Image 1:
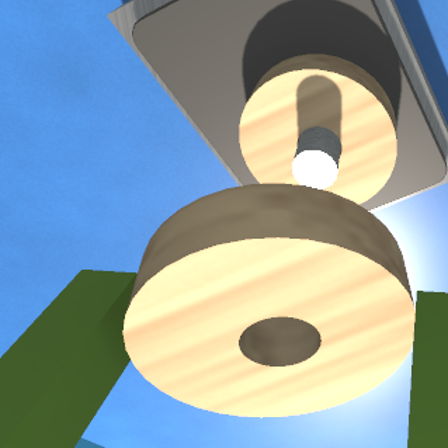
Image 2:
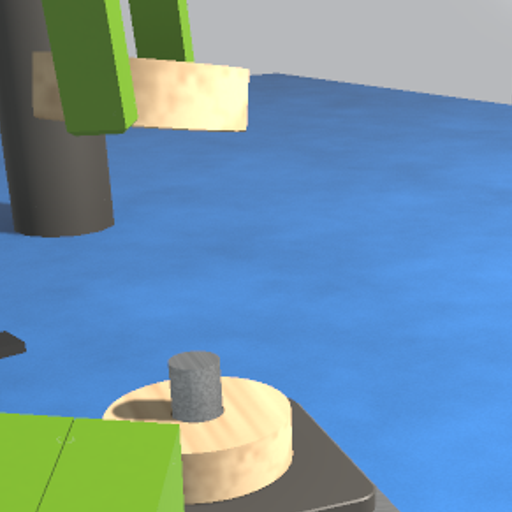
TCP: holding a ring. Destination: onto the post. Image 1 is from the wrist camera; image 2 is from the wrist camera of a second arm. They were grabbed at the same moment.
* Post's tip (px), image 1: (314, 170)
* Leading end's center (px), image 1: (281, 285)
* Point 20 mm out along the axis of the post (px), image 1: (304, 219)
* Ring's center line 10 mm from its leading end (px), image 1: (281, 336)
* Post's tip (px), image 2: (193, 360)
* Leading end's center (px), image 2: (142, 124)
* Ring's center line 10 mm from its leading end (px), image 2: (143, 68)
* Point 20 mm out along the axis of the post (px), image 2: (186, 265)
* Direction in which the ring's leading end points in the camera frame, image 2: [-0.07, 0.96, 0.26]
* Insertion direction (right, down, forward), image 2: [0.00, 0.92, 0.38]
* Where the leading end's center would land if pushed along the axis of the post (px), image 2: (163, 359)
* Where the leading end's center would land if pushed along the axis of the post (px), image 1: (313, 145)

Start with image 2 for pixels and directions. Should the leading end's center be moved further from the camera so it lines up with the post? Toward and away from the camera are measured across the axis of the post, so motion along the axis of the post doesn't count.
No

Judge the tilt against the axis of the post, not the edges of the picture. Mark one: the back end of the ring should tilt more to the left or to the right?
left

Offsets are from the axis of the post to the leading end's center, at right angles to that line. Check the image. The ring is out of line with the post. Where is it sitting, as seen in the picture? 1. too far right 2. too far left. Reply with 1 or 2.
2

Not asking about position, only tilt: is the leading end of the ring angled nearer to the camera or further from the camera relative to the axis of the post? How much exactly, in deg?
Nearer, 6 deg

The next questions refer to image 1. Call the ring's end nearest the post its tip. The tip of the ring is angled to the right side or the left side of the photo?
It is angled to the left side.

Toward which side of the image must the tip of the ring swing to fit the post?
Right

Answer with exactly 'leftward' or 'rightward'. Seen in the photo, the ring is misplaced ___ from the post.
leftward

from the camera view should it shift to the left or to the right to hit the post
to the right
